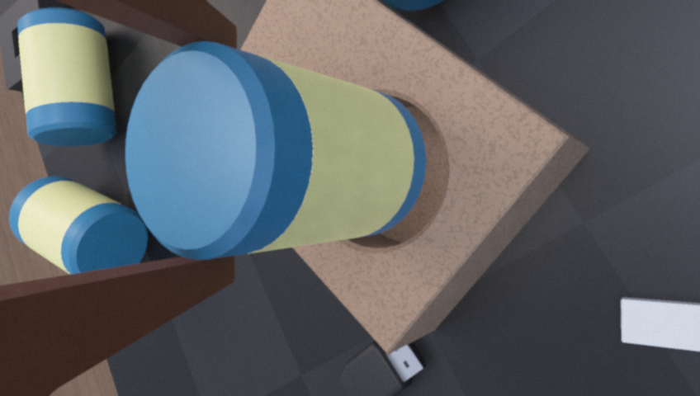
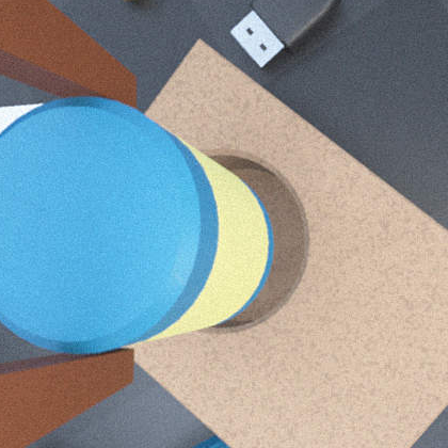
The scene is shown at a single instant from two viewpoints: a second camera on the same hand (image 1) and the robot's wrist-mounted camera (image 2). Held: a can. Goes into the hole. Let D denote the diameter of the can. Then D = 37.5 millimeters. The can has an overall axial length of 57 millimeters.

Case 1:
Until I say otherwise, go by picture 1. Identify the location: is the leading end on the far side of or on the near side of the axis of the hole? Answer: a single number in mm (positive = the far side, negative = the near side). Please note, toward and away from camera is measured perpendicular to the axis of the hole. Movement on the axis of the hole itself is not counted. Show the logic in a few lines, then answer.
Picture 1: leading end at [364, 163], hole at [372, 171]
Picture 2: leading end at [196, 246], hole at [217, 241]
Let g be the gap along the axis, d the offset away from picture 1's camera, and s the offset downward in picture 1
s ≈ -1.9 mm
In picture 1 it looks 2.2 mm out along the axis: 0.51 g + 0.86 d + 0.01 s = 2.2
In picture 2 it looks 4.7 mm out along the axis: 0.3 g - 0.95 d + 0.05 s = 4.7
Solving: g = 8.4 mm, d = -2.4 mm
Answer: -2.4
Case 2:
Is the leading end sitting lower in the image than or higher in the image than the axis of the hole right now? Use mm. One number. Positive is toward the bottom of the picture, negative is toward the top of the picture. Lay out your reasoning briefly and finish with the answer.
Leading end at [364, 163], hole at [372, 171]
Gap along the axis ≈ 8.4 mm
Pushed straight in, it lands at [380, 165]
Its miss has a component of 6.8 px toward the top of the picture
Scale that way ≈ 3.62 px/mm
Offset = 6.8 / 3.62 = 1.9 mm
Answer: -1.9
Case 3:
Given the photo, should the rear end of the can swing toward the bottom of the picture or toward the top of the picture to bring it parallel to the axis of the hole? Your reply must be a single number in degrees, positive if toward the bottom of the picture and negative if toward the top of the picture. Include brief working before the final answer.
Leading end at [364, 163]
50 mm back along its center line: [216, 153]
If it were straight, that would be at [220, 147]
The difference has a component of 5.7 px toward the bottom of the picture
At about 5.54 px/mm, that's 5.7 / 5.54 = 1.0 mm
Its rear end leans asin(1.0 / 50) = 1° that way, so its leading end points toward the top of the picture
Answer: -1
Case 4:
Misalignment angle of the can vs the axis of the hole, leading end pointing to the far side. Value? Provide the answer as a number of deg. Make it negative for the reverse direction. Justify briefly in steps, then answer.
Leading end at [364, 163]
50 mm back along its center line: [216, 153]
If it were straight, that would be at [220, 147]
The difference has a component of 2.7 px to the far side
At about 3.89 px/mm, that's 2.7 / 3.89 = 0.7 mm
Its rear end leans asin(0.7 / 50) = 1° that way, so its leading end points to the near side
Answer: -1
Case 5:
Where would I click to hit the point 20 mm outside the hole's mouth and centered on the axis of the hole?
[330, 167]
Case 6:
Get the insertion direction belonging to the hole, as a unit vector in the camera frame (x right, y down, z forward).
[0.54, 0.01, 0.84]
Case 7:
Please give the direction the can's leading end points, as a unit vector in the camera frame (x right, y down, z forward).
[0.55, -0.01, 0.84]
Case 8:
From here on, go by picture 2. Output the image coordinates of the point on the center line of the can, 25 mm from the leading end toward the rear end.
[155, 239]
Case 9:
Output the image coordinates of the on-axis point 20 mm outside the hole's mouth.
[190, 237]
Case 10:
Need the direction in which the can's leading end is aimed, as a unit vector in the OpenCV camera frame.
[0.19, 0.01, 0.98]
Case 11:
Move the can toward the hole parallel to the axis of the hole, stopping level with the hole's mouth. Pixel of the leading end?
[207, 248]
